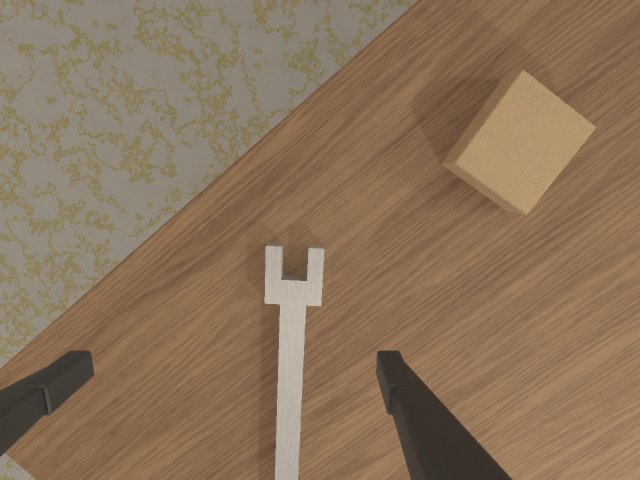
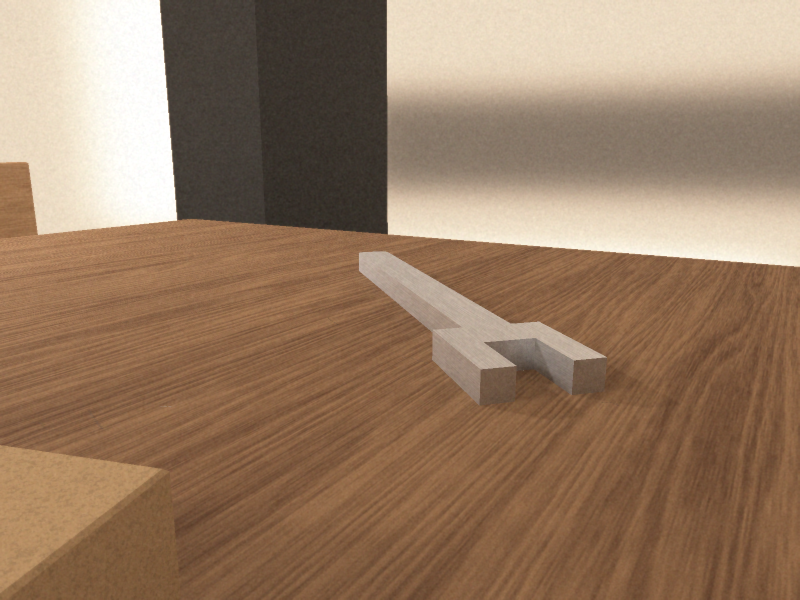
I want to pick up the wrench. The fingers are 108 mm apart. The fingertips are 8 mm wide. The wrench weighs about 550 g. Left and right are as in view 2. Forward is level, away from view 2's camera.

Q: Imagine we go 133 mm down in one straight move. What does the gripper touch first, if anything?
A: Nothing
